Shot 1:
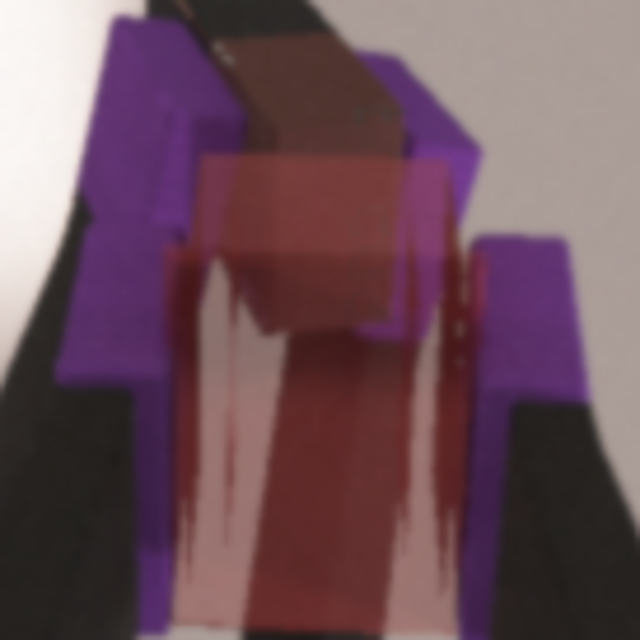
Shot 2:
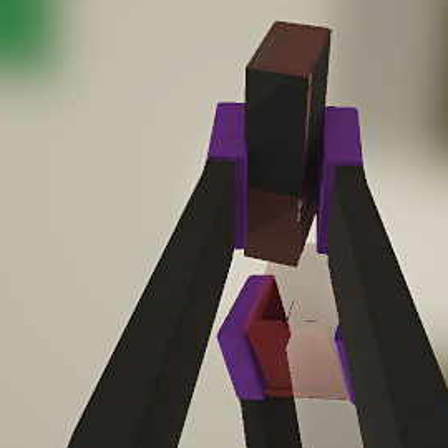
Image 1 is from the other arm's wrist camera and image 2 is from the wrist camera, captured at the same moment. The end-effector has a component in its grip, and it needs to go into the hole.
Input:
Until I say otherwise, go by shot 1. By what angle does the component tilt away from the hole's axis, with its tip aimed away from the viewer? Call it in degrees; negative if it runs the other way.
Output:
4

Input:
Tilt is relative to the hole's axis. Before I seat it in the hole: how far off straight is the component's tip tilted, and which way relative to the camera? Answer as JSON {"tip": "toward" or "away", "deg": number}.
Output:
{"tip": "away", "deg": 4}

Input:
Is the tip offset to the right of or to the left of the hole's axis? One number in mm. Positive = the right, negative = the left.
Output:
1.3

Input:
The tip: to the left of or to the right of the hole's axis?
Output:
Right

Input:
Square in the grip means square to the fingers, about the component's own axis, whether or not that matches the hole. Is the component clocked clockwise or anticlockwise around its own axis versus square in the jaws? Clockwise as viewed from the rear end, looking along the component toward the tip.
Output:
Clockwise

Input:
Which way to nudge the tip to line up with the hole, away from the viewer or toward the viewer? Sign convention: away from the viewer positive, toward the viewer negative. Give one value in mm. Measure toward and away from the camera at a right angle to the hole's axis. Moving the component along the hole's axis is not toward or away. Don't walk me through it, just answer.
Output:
2.5

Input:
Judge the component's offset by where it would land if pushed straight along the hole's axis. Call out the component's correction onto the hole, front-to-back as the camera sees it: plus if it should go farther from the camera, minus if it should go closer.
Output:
+2.5 mm

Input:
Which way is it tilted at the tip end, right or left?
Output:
right

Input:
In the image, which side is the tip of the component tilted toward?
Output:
Right
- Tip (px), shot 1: [334, 228]
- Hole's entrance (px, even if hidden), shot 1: [320, 316]
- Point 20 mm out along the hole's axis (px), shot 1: [320, 226]
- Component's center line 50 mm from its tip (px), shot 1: [199, 37]
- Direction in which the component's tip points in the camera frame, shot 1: [0.25, 0.47, -0.85]
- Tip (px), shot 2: [281, 234]
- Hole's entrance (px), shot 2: [298, 282]
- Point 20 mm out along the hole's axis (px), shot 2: [276, 220]
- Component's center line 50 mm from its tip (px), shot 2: [290, 46]
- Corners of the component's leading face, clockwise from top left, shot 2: [270, 205], [313, 214], [294, 266], [247, 257]
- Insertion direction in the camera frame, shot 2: [0.28, 0.80, 0.53]
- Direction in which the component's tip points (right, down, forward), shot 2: [-0.01, 0.81, 0.59]
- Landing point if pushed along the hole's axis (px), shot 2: [295, 275]
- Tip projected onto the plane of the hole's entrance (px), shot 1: [335, 289]
